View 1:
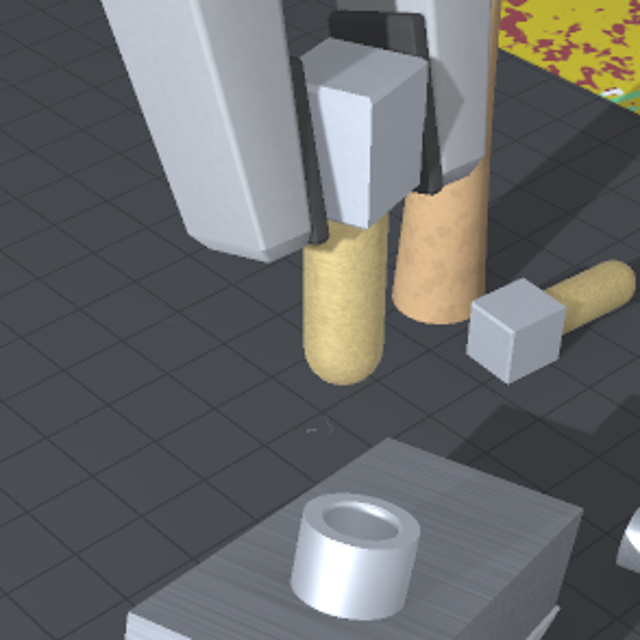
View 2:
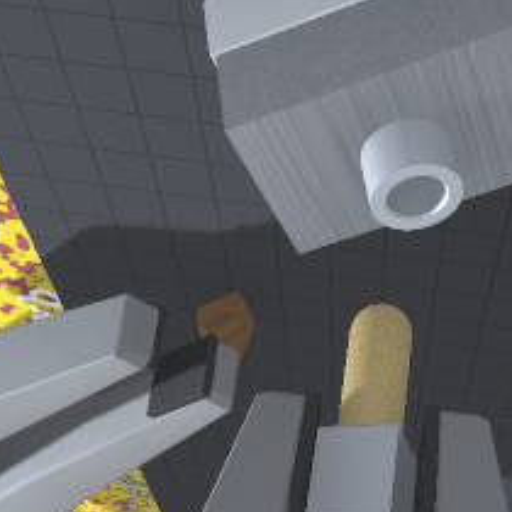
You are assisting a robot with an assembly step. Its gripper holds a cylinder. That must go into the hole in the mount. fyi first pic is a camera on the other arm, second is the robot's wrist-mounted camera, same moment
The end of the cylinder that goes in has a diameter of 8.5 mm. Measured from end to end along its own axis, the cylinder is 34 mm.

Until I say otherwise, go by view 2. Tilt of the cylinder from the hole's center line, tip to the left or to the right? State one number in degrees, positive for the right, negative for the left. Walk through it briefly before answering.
Tip at (383, 309)
20 mm back along its center line: (369, 435)
If it were straight, that would be at (409, 432)
The difference has a component of 40.3 px to the left
At about 7.66 px/mm, that's 40.3 / 7.66 = 5.3 mm
Its back end leans asin(5.3 / 20) = 15° that way, so its tip points to the right
Final answer: 15
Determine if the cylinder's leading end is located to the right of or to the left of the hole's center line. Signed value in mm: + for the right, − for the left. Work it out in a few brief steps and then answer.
Tip at (383, 309), hole at (417, 198)
Gap along the axis ≈ 19.7 mm
Pushed straight in, it lands at (361, 205)
Its miss has a component of 55.5 px to the left
Scale that way ≈ 6.63 px/mm
Offset = 55.5 / 6.63 = 8.4 mm
Final answer: -8.4
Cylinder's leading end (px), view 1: (343, 378)
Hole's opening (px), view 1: (362, 520)
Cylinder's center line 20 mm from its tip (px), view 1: (346, 206)
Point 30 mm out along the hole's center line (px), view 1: (412, 276)
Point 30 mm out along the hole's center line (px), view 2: (458, 361)
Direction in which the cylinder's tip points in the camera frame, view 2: [0.12, -0.85, 0.51]
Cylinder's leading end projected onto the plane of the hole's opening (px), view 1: (313, 536)
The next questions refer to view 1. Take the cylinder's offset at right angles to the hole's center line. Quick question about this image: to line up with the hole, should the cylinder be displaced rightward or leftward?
It should be displaced rightward.
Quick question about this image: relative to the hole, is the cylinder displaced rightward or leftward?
It's displaced leftward.
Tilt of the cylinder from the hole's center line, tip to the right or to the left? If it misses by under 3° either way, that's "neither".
Right
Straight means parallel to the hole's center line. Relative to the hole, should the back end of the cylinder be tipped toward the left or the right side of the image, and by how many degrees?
Toward the right side, 8 degrees
